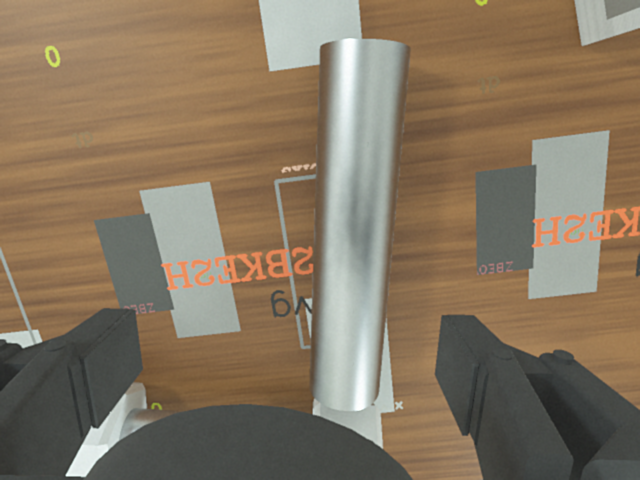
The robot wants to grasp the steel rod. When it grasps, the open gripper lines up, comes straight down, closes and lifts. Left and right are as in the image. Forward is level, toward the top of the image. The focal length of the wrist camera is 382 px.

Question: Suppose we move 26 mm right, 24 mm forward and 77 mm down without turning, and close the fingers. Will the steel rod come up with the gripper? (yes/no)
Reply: yes

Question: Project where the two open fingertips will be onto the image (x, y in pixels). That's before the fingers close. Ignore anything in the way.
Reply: (255, 214) and (449, 218)

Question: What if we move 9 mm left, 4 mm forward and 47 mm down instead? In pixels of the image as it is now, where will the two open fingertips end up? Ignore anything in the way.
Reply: (168, 275) and (388, 279)

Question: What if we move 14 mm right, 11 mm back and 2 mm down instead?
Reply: (187, 364) and (475, 370)
